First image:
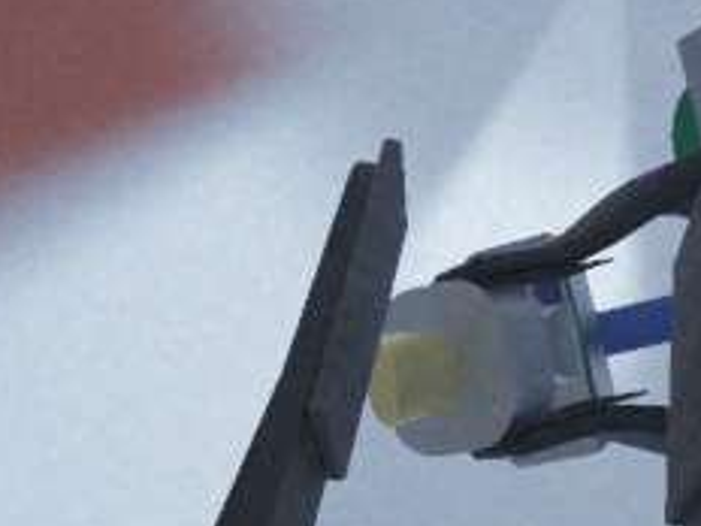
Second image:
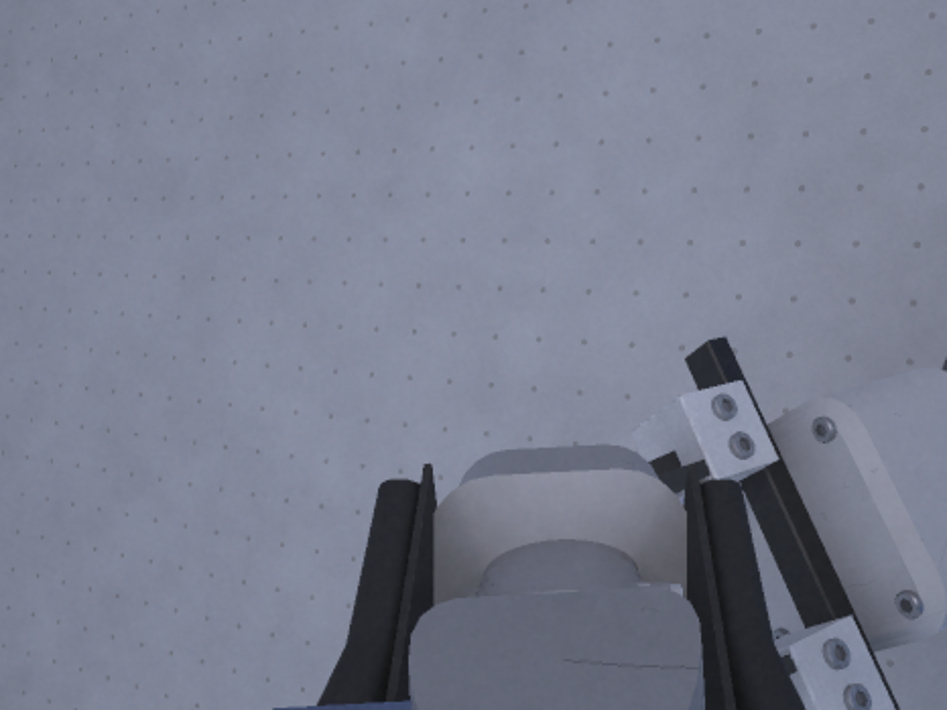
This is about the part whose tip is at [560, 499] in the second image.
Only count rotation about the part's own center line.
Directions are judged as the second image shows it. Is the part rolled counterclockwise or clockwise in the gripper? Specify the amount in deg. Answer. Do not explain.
3.0° counterclockwise

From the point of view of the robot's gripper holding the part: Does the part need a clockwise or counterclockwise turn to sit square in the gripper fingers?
Clockwise

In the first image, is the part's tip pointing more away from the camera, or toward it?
Toward
